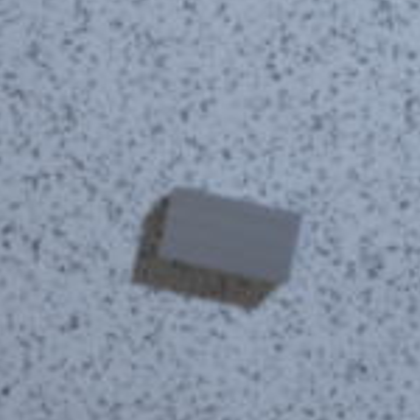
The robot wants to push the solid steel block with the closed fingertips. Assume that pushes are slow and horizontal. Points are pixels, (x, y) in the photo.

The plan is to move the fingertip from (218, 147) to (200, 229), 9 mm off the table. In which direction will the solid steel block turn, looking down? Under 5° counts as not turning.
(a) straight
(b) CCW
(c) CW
b

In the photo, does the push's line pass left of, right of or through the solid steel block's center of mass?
Left of it

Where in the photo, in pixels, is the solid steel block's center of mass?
(231, 233)

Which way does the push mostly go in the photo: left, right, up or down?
down
